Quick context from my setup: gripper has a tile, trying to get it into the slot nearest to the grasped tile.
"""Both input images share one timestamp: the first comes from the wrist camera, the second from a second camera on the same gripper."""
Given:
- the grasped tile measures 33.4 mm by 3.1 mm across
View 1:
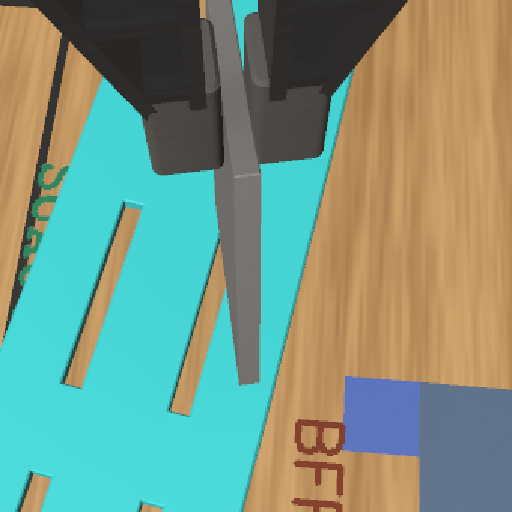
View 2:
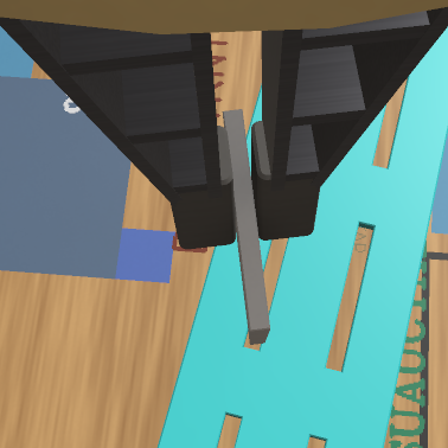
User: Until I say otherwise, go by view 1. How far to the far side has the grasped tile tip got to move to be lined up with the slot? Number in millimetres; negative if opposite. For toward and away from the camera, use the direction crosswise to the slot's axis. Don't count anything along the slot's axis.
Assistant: -0.3
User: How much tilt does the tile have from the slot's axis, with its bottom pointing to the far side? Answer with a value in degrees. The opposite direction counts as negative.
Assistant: -10
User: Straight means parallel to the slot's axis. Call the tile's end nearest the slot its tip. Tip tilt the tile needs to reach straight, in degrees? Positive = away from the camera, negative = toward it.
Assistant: +10°
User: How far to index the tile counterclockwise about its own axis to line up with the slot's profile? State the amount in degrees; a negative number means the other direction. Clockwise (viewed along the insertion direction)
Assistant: -22
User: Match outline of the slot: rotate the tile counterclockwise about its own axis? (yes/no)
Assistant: no
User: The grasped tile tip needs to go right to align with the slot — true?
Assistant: no
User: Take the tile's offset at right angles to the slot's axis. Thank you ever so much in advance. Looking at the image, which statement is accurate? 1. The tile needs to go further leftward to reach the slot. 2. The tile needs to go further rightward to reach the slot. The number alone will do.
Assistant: 1
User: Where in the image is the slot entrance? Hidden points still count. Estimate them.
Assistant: [206, 315]
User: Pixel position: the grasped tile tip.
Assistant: [236, 288]
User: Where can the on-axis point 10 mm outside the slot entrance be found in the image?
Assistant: [204, 292]
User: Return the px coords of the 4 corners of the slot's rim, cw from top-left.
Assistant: [223, 223], [242, 227], [189, 415], [168, 409]
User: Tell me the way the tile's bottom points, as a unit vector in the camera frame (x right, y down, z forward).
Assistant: [0.02, 0.61, 0.79]
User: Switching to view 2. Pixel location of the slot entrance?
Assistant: [270, 275]
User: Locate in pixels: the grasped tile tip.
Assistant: [247, 263]
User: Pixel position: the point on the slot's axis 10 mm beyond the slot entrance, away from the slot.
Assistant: [271, 261]
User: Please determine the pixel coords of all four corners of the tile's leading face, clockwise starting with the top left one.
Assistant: [230, 186], [244, 185], [264, 343], [249, 345]
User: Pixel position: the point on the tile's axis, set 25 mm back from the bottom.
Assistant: [246, 244]
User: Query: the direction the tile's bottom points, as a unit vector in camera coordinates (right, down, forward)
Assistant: [0.02, 0.15, 0.99]
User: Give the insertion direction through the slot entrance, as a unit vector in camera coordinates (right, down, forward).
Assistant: [0.02, 0.32, 0.95]
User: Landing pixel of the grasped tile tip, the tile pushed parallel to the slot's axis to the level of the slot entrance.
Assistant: [247, 277]
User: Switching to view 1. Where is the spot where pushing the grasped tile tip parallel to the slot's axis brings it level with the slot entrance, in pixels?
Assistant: [236, 311]
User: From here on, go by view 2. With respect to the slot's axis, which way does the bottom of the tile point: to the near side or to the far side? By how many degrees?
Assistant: 10° to the far side
